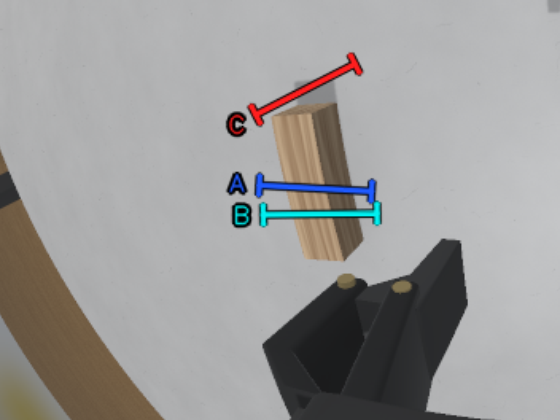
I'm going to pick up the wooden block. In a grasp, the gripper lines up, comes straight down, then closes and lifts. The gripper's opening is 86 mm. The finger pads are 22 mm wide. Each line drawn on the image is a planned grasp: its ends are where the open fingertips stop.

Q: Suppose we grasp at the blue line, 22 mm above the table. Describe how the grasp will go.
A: It's held firmly, and lifts cleanly.
